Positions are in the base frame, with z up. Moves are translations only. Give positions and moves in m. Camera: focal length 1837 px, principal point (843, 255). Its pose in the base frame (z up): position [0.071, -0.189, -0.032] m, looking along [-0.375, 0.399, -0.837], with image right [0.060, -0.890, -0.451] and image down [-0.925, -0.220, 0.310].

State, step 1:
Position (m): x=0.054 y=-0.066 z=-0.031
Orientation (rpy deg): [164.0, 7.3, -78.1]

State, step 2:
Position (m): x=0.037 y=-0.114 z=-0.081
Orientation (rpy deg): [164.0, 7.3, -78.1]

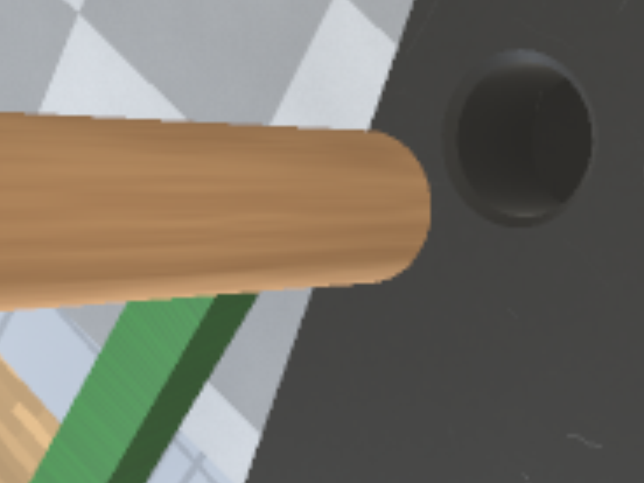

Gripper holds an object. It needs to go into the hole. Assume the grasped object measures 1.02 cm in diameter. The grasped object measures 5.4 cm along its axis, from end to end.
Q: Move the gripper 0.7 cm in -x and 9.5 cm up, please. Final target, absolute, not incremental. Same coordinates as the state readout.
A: x=0.030 y=-0.114 z=0.014
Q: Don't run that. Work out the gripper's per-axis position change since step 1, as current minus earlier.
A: x=-0.017 y=-0.048 z=-0.050
